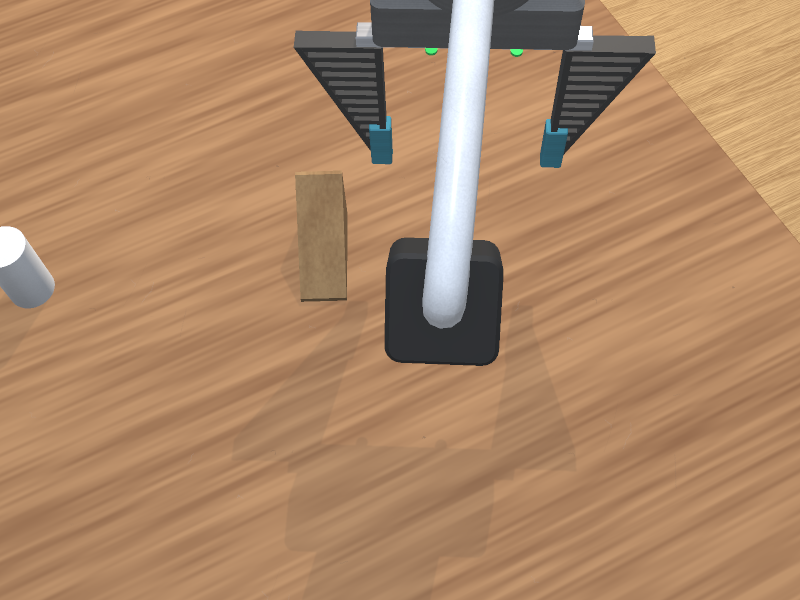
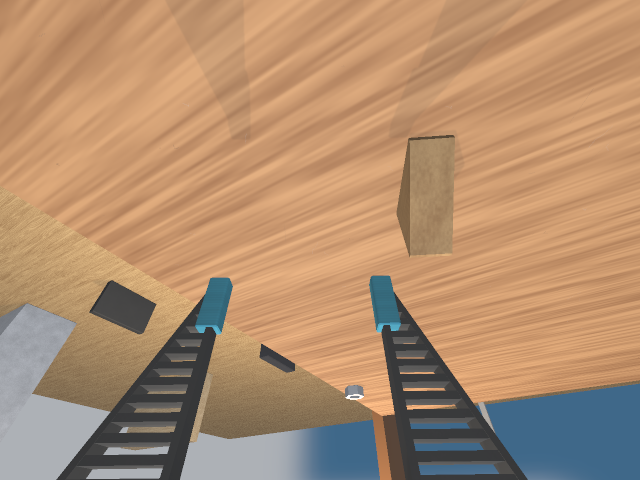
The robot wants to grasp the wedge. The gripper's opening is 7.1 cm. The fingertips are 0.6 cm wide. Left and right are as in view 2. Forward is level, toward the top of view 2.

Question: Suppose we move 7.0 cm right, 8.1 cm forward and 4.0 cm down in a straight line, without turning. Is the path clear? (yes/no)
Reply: yes
